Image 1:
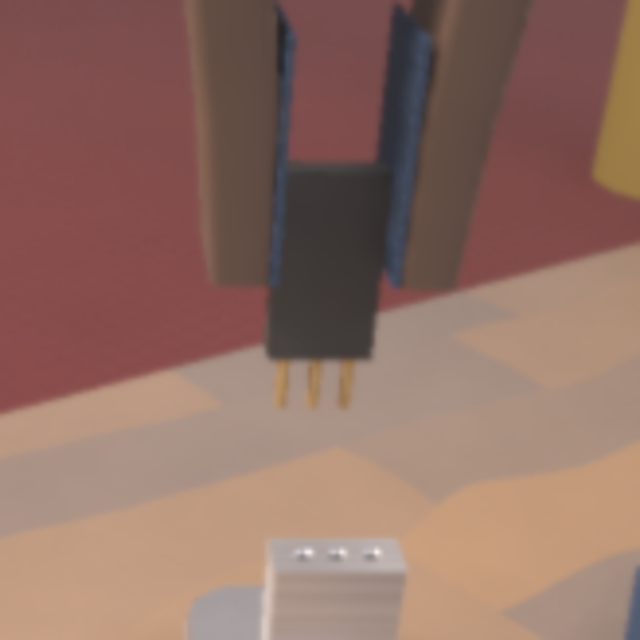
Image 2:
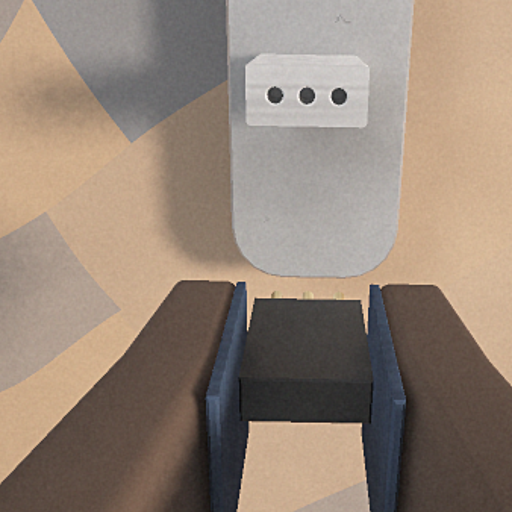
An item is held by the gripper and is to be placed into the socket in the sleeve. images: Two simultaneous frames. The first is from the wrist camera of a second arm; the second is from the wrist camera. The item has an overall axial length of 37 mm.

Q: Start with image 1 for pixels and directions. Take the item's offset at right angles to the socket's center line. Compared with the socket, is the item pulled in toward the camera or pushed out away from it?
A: Pushed out
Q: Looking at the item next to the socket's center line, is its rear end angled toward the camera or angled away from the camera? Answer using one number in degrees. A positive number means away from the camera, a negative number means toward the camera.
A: 0.8
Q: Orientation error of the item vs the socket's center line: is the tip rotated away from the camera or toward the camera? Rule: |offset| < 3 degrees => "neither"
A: neither
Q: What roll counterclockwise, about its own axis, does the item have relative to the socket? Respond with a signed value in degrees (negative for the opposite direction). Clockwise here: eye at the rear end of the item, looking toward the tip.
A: 0.0
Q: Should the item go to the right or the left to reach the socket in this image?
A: The right
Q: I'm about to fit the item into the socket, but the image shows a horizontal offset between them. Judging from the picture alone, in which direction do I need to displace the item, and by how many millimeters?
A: Right, 6.1 mm.
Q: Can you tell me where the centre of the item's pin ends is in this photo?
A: [312, 406]
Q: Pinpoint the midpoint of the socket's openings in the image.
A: [337, 555]
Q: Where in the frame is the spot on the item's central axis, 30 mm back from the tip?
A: [330, 214]
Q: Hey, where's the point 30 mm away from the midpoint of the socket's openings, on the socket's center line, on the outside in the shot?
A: [359, 360]
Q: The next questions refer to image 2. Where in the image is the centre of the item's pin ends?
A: [307, 296]
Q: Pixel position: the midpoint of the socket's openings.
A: [307, 96]
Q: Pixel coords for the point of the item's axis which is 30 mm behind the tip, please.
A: [306, 377]
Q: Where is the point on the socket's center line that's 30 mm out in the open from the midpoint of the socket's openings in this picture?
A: [305, 119]
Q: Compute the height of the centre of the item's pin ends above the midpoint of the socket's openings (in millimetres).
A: 8.8 mm
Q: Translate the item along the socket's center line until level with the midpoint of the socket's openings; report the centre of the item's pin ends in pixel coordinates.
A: [308, 279]
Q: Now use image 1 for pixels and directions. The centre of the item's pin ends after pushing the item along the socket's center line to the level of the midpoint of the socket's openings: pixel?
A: [307, 456]
